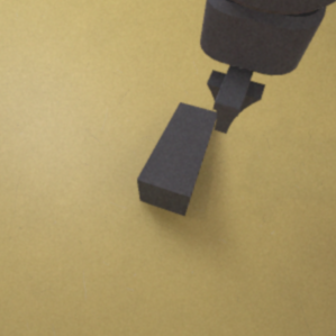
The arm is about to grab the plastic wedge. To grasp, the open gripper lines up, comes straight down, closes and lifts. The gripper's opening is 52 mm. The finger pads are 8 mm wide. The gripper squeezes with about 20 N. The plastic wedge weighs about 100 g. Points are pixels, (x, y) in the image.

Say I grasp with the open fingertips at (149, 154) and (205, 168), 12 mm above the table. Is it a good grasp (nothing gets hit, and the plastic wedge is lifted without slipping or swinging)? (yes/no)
yes
